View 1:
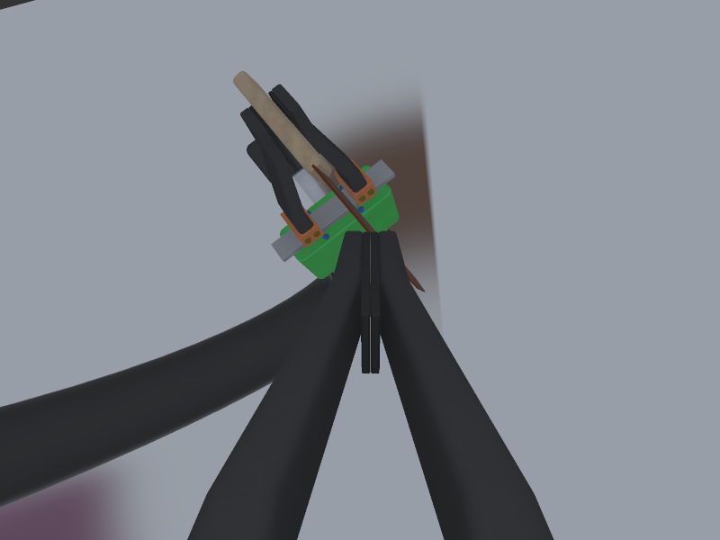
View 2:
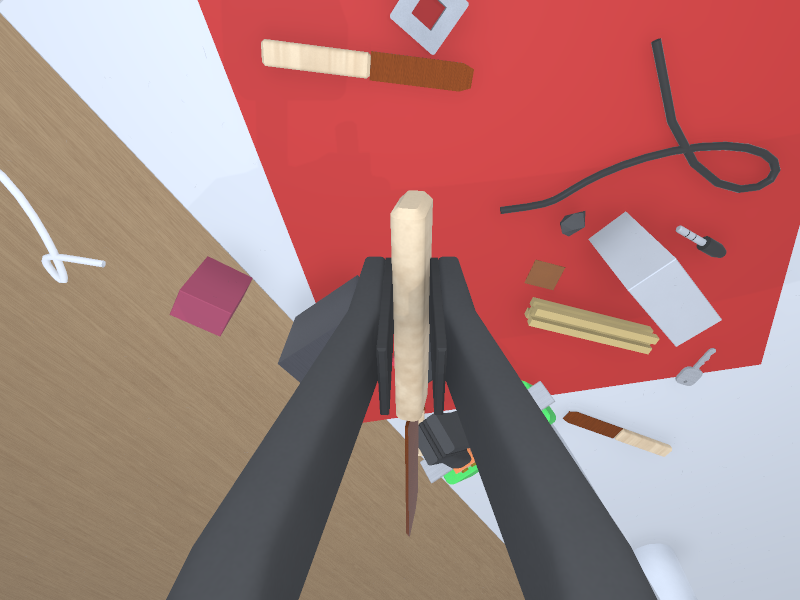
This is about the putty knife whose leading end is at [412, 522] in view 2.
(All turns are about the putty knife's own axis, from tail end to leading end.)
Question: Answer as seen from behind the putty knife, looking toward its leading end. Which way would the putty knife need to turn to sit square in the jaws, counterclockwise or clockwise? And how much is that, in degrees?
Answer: 12° counterclockwise
